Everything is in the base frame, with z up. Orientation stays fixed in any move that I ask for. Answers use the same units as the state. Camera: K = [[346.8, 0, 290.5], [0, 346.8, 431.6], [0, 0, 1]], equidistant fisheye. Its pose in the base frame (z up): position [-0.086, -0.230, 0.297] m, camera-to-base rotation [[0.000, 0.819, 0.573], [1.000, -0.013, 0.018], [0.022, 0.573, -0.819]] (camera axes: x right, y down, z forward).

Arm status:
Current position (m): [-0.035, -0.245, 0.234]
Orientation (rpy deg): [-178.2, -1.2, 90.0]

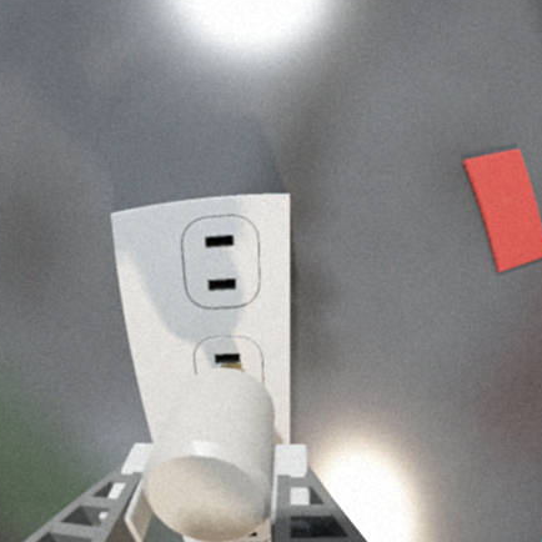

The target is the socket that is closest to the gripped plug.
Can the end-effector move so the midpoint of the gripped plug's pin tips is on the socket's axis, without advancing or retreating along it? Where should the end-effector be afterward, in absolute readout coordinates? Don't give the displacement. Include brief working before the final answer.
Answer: Now at [-0.035, -0.245, 0.234]
Move by [-0.002, -0.002, 0.000]
x: -0.035 - 0.002 = -0.037
y: -0.245 - 0.002 = -0.247
z: 0.234 + 0.000 = 0.234
=> [-0.037, -0.247, 0.234]
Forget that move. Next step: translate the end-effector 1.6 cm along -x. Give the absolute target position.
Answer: [-0.051, -0.245, 0.234]
